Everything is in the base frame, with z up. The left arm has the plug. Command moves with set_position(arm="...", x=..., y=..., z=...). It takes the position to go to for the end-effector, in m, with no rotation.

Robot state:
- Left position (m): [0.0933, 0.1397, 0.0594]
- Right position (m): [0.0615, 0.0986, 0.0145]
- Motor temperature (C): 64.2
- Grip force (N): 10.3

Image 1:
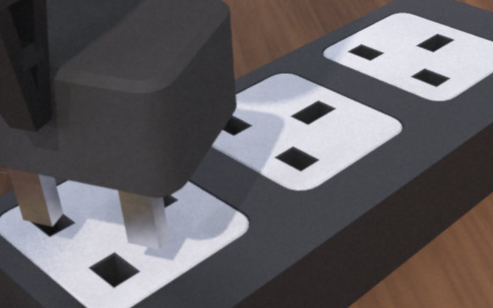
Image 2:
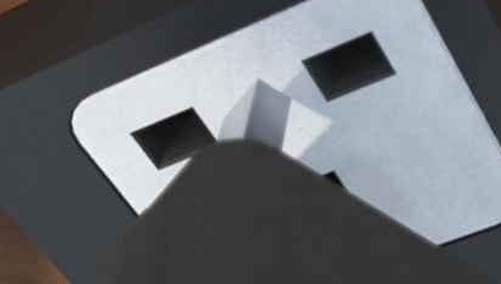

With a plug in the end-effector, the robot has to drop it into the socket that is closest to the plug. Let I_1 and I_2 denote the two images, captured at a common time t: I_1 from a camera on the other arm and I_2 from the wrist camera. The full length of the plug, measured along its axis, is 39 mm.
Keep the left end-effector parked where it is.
set_position(arm="left", x=0.0933, y=0.1397, z=0.0594)

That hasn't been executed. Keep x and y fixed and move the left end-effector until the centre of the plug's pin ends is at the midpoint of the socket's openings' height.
set_position(arm="left", x=0.0933, y=0.1397, z=0.0518)

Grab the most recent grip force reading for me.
10.3 N
